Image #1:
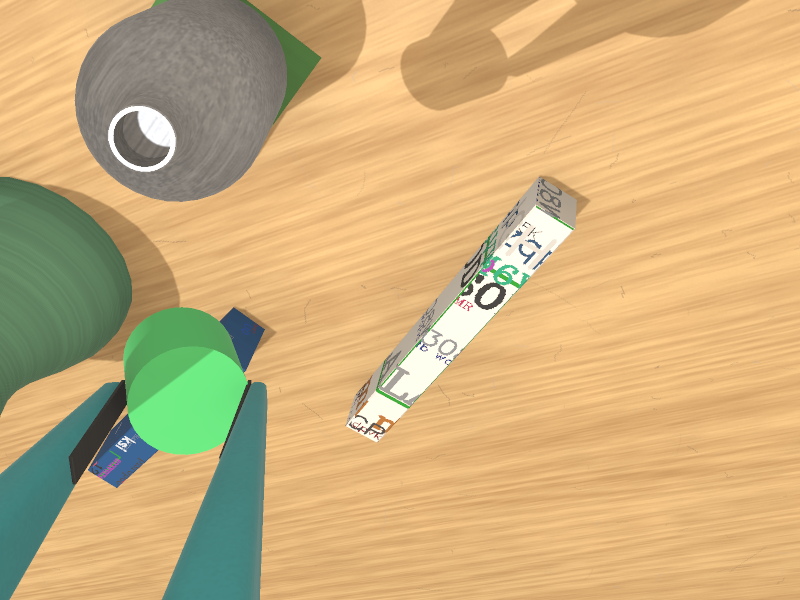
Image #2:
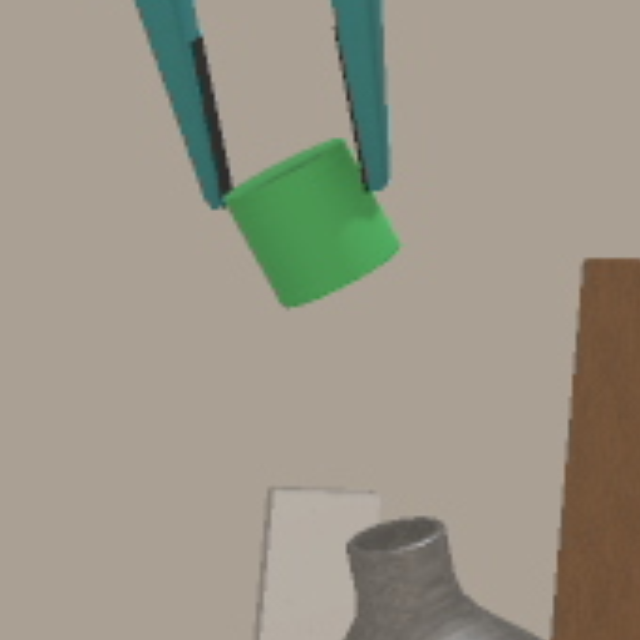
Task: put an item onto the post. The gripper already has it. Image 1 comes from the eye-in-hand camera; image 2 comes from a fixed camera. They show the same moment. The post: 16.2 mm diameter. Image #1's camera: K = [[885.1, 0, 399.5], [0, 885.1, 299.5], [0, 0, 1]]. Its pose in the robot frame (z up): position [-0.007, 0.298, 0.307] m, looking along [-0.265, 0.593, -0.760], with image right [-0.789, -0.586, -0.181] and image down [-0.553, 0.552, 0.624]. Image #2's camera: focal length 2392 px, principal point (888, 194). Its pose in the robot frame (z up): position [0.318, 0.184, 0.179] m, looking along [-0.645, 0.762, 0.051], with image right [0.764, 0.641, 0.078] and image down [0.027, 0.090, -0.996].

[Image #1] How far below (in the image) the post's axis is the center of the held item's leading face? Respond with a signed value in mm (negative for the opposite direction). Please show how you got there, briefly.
Leading end at (179, 357), post at (142, 139)
Gap along the axis ≈ 35.7 mm
Pushed straight on, it lands at (207, 292)
Its miss has a component of 154.0 px toward the bottom of the picture
Scale that way ≈ 3.95 px/mm
Offset = 154.0 / 3.95 = 39.0 mm
Final answer: +39.0
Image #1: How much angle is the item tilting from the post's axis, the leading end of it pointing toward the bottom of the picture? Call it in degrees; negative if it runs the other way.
+3
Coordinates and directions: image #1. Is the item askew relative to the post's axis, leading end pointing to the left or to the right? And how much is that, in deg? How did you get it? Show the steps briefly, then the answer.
Leading end at (179, 357)
20 mm back along its center line: (188, 397)
If it were straight, that would be at (158, 404)
The difference has a component of 29.5 px to the right
At about 5.18 px/mm, that's 29.5 / 5.18 = 5.7 mm
Its rear end leans asin(5.7 / 20) = 17° that way, so its leading end points to the left
Final answer: Left, 17°
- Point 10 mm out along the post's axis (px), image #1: (131, 149)
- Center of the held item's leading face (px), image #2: (342, 276)
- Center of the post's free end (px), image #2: (395, 534)
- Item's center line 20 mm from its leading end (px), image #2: (287, 177)
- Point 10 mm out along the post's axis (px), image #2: (383, 477)
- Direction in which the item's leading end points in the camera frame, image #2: [0.42, 0.88, 0.23]
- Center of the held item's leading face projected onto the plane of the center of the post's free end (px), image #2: (380, 466)
